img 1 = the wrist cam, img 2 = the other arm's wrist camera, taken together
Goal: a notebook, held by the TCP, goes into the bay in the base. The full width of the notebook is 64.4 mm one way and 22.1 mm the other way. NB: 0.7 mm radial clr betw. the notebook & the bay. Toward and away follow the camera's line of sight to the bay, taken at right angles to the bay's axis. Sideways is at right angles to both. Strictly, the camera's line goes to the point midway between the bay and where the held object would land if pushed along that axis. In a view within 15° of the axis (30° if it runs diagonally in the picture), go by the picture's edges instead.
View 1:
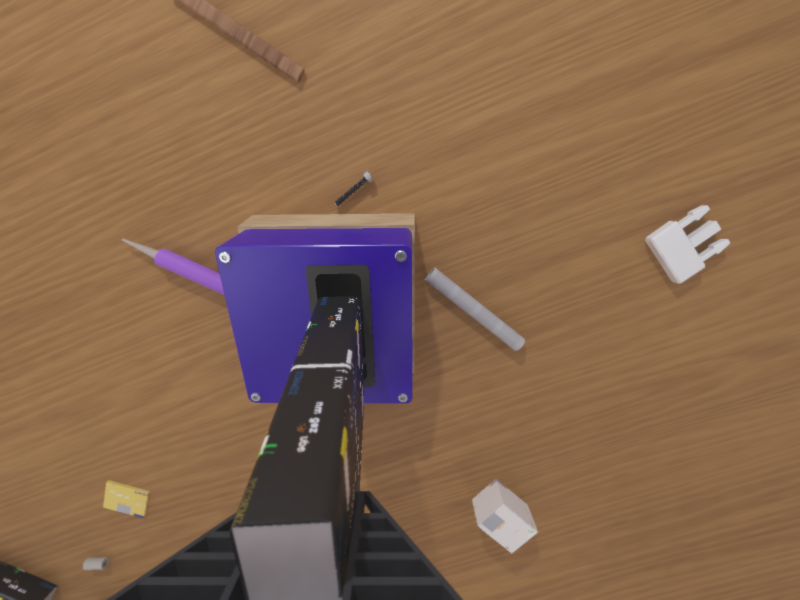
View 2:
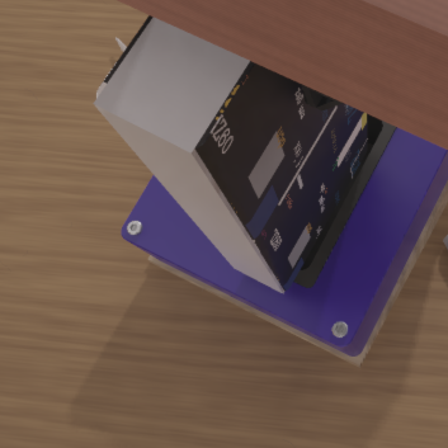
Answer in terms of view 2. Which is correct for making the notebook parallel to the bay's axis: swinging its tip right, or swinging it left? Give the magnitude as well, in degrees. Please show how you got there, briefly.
Tip at (302, 204)
50 mm back along its center line: (286, 149)
If it were straight, that would be at (269, 149)
The difference has a component of 14.4 px right
At about 3.42 px/mm, that's 14.4 / 3.42 = 4.2 mm
Its tail end leans asin(4.2 / 50) = 5° that way, so its tip points left
=> right, 5 degrees
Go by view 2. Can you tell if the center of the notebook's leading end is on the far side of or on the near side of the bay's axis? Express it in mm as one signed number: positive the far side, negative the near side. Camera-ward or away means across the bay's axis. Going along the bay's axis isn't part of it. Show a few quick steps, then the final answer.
View 2: tip at (302, 204), bay at (319, 183)
View 1: tip at (342, 351), bay at (342, 330)
Let g be the gap along the axis, d the offset away from view 2's camera, and s the offset to the right in view 2
s ≈ -9.1 mm
In view 2 it looks -4.4 mm out along the axis: 0.39 g + 0.92 d + 0.04 s = -4.4
In view 1 it looks 10.8 mm out along the axis: 0.52 g - 0.22 d - 0.83 s = 10.8
Solving: g = 3.7 mm, d = -6.0 mm
=> -6.0
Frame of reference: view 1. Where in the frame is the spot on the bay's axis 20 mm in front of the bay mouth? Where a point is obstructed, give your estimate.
(335, 350)
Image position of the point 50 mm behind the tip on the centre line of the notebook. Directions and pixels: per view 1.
(332, 411)
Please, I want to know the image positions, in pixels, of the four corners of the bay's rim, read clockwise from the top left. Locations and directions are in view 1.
(314, 273), (360, 273), (367, 380), (326, 380)
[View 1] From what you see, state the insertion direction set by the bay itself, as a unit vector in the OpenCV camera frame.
[0.03, -0.42, 0.91]
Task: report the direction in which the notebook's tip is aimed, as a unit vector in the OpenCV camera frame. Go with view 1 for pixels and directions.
[-0.06, -0.38, 0.92]
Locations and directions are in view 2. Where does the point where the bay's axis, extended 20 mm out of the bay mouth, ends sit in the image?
(309, 162)
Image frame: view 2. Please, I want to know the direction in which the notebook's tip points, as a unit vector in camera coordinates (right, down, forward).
[-0.01, 0.26, 0.97]
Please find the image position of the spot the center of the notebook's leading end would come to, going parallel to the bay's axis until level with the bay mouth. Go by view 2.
(304, 207)
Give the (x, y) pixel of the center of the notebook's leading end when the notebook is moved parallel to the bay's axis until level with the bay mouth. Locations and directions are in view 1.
(343, 347)
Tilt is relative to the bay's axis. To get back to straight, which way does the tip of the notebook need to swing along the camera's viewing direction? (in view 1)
Toward the camera
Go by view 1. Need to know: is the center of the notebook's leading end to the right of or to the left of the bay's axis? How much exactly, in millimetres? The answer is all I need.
right, 3.2 mm
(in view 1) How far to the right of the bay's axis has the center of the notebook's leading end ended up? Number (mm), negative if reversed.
3.2
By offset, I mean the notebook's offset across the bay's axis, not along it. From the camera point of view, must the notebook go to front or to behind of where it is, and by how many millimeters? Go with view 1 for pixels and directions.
To front, 10.4 mm
